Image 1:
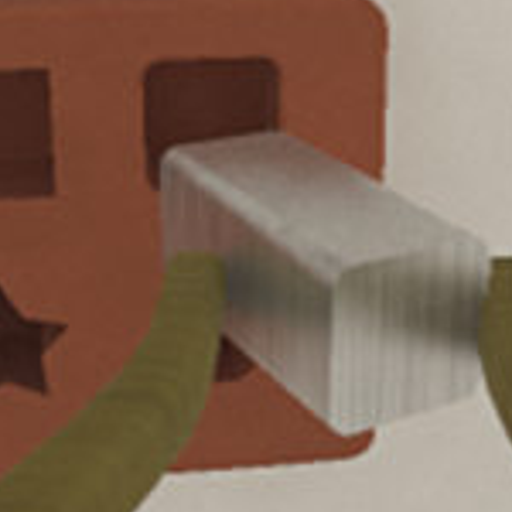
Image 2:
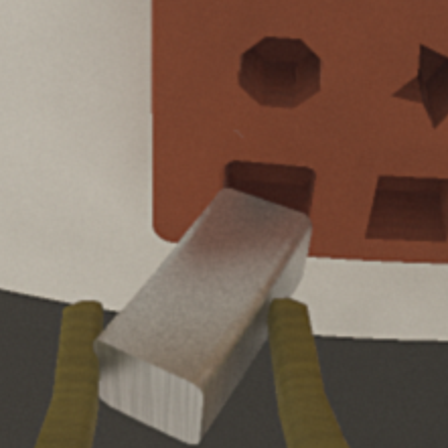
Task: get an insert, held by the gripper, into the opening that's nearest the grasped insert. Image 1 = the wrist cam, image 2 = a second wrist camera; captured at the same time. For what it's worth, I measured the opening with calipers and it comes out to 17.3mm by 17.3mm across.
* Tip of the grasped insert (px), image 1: [229, 209]
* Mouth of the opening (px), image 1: [212, 126]
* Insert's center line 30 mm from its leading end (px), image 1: [369, 306]
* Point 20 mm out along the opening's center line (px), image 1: [231, 180]
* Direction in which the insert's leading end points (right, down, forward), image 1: [-0.52, -0.26, 0.82]
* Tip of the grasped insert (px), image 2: [261, 236]
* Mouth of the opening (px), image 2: [267, 200]
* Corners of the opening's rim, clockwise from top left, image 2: [224, 161], [317, 170], [307, 235], [219, 227]
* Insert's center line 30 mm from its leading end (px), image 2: [173, 360]
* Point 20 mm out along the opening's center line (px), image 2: [257, 276]
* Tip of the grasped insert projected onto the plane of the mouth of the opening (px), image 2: [268, 179]
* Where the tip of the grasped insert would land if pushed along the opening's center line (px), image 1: [215, 166]
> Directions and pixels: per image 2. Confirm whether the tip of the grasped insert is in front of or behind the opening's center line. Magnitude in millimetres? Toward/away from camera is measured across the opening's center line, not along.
In front, 5.2 mm
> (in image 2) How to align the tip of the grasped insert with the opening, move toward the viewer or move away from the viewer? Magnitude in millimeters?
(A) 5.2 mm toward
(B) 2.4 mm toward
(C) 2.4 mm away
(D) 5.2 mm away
D
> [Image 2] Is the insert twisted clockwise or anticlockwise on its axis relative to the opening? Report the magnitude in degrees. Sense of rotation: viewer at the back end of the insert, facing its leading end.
0°
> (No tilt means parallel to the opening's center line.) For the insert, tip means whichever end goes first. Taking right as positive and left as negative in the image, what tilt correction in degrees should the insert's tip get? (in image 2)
-20°
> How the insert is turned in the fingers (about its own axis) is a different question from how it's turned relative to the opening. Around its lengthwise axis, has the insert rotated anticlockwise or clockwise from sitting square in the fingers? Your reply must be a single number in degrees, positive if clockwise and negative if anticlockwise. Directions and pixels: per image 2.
0
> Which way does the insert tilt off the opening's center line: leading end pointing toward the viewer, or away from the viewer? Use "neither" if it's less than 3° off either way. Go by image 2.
neither
